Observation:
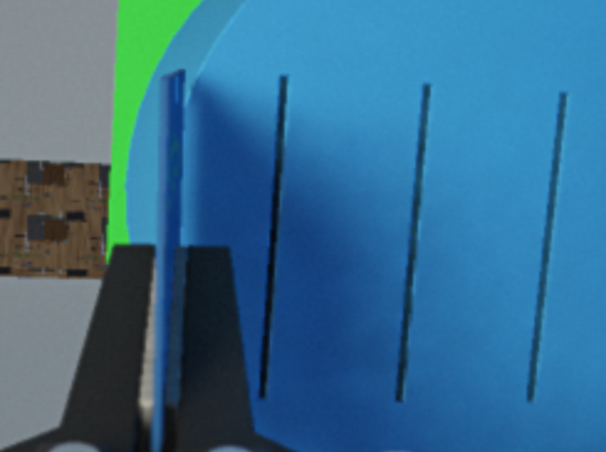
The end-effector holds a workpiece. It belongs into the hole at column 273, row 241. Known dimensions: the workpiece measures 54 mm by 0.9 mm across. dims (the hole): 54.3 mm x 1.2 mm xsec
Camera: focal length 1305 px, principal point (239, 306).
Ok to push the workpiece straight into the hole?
No. Tilt the workpiece's rear end 10° right, pivoting on its tip. Move the workpiece 16.7 mm right and 1.5 mm down in the image. Then guide it straight in.

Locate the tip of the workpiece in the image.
(178, 239)

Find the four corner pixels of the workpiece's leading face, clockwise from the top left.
(179, 78), (185, 78), (176, 394), (171, 394)

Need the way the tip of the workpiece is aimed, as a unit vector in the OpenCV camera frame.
[-0.02, -0.19, 0.98]

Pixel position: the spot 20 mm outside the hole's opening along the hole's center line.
(302, 261)

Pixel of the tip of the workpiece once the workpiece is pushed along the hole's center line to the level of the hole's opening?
(174, 235)

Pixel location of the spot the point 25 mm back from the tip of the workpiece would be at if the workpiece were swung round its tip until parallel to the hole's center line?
(204, 266)
